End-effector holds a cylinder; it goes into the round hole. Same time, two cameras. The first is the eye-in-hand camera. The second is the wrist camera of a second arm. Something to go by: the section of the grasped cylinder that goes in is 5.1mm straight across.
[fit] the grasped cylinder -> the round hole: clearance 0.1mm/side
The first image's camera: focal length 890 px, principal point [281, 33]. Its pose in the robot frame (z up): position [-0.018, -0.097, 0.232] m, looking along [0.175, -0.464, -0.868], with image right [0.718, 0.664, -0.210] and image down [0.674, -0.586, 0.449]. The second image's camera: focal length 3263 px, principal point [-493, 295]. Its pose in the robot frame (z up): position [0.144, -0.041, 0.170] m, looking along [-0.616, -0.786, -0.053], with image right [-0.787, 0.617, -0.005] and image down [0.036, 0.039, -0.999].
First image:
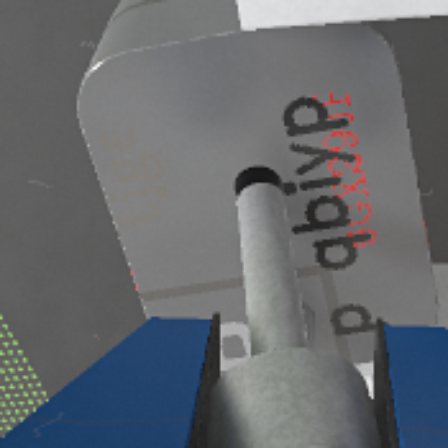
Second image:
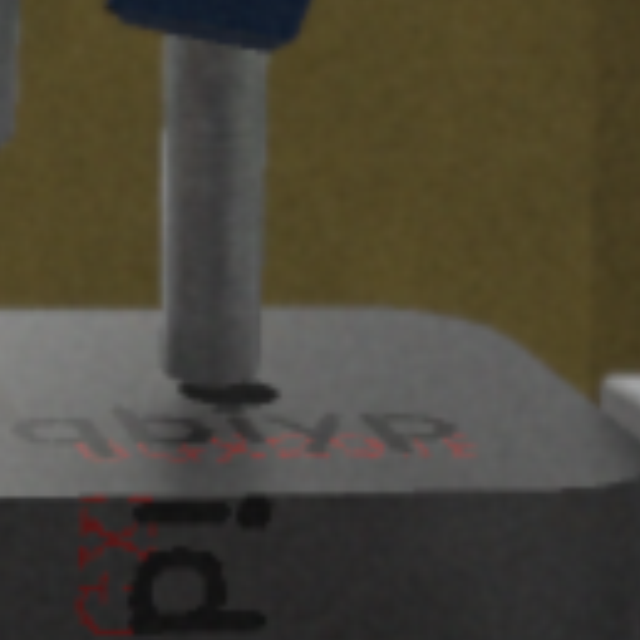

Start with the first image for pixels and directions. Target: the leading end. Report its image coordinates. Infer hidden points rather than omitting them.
[260, 202]

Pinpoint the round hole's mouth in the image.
[258, 186]

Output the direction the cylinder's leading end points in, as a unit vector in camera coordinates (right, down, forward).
[-0.10, -0.46, 0.88]

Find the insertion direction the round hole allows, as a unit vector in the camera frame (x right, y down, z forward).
[0.01, -0.43, 0.90]

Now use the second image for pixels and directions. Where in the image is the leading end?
[210, 367]

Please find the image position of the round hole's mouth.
[228, 391]

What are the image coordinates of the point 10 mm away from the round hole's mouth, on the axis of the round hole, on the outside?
[239, 207]

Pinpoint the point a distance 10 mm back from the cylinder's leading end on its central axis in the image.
[213, 188]

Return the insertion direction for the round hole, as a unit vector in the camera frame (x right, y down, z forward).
[0.00, 0.97, 0.26]

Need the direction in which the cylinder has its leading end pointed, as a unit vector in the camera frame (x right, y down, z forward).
[0.06, 0.93, 0.36]

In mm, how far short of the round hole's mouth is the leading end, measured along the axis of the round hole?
1 mm

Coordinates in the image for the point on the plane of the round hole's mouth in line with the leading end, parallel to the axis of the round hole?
[208, 392]

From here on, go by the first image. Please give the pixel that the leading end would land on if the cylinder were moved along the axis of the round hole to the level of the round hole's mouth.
[261, 194]

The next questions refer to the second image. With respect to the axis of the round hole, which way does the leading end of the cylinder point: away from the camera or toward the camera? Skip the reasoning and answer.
away

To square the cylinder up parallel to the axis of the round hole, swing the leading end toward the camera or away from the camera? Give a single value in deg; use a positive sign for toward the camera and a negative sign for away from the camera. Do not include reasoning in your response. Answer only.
7

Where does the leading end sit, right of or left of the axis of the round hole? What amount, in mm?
1 mm left
